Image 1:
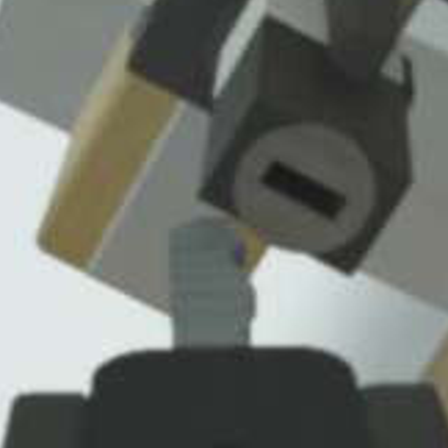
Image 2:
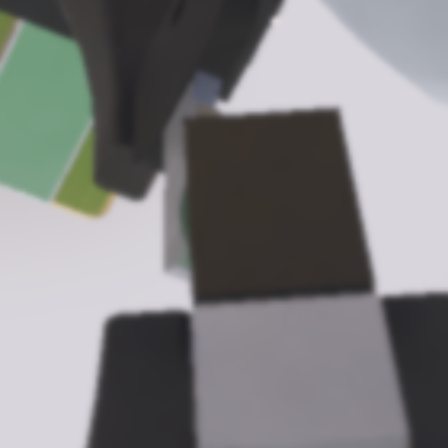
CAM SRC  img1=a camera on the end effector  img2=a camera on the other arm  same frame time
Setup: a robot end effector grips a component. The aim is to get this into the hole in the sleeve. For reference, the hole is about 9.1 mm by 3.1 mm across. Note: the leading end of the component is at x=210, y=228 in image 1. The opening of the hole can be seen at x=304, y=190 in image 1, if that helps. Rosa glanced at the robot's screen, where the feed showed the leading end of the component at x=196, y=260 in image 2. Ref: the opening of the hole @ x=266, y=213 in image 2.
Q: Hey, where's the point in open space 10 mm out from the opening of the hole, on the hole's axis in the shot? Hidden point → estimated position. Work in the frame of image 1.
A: x=302, y=230
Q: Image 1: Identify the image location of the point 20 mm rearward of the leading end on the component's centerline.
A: x=217, y=322
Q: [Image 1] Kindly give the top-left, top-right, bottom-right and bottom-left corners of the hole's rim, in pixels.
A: x=273, y=157, x=349, y=198, x=334, y=222, x=258, y=182
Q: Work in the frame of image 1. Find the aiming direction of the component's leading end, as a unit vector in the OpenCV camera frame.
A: [0.00, -0.47, 0.88]
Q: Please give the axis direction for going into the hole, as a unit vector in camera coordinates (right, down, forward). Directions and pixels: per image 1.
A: [0.09, -0.46, 0.89]
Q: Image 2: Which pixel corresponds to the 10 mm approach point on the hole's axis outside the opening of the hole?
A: x=260, y=159
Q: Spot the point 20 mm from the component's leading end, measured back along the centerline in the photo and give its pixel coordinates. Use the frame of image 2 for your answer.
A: x=195, y=142
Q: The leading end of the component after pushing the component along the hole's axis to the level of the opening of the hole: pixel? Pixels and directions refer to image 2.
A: x=198, y=294
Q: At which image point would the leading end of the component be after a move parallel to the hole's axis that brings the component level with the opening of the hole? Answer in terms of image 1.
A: x=213, y=205
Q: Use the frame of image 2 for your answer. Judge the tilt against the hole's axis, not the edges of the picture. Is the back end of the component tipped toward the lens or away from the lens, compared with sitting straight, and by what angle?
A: Toward the lens, 5°
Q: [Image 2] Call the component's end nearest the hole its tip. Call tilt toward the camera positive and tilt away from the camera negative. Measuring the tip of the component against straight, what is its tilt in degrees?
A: -5°
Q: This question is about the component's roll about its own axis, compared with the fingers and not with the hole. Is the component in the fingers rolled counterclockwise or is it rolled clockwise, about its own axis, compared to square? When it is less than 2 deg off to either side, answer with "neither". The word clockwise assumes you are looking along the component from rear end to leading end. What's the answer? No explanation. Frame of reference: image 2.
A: neither
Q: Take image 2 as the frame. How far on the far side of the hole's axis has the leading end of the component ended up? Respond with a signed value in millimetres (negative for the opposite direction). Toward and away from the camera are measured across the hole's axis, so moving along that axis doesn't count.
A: 7
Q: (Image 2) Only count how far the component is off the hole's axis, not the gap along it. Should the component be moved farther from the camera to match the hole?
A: No
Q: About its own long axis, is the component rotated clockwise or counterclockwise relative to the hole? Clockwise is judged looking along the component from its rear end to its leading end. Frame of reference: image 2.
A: Counterclockwise
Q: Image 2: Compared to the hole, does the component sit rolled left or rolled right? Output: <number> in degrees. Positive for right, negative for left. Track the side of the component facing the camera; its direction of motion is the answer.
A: 29
